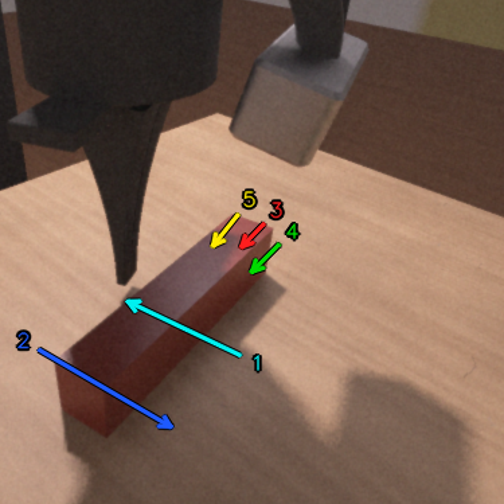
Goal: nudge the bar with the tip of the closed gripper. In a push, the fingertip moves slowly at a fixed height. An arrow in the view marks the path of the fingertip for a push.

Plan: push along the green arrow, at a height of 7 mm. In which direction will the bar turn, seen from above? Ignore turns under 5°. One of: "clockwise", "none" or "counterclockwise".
none
